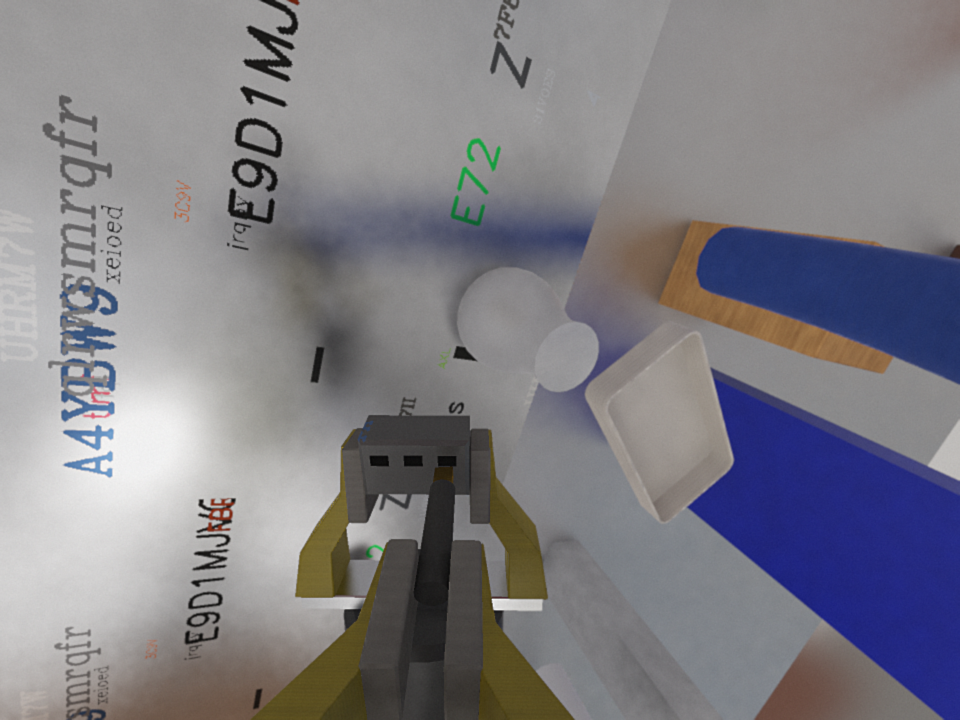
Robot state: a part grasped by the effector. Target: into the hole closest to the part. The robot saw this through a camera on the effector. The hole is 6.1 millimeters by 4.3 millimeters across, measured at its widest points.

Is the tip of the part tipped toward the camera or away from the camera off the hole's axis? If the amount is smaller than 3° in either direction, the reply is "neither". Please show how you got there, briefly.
If it were straight, the part would be seen about 39° from end-on
It's seen about 39° from end-on
Its back end leans 39 - 39 = 0°
Final answer: neither

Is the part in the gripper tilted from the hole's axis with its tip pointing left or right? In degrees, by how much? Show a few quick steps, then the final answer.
Tip at (444, 471)
30 mm back along its center line: (436, 548)
If it were straight, that would be at (435, 549)
The difference has a component of 1.2 px right
At about 3.97 px/mm, that's 1.2 / 3.97 = 0.3 mm
Its back end leans asin(0.3 / 30) = 1° that way, so its tip points left
Final answer: left, 1°

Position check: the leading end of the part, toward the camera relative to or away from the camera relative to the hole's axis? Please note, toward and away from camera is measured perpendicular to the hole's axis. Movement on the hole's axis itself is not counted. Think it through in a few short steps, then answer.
Tip at (444, 471), hole at (447, 461)
Gap along the axis ≈ 3.3 mm
Pushed straight in, it lands at (445, 465)
Its miss has a component of 4.1 px away from the camera
Scale that way ≈ 2.5 px/mm
Offset = 4.1 / 2.5 = 1.6 mm
Final answer: away

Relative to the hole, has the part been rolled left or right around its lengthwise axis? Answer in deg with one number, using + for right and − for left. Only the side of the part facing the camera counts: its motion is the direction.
-3
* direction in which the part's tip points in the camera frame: [0.00, -0.40, 0.91]
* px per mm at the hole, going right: 3.1
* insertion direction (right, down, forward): [0.01, -0.41, 0.91]
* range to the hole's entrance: 14.0 cm
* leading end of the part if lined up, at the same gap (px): (446, 467)
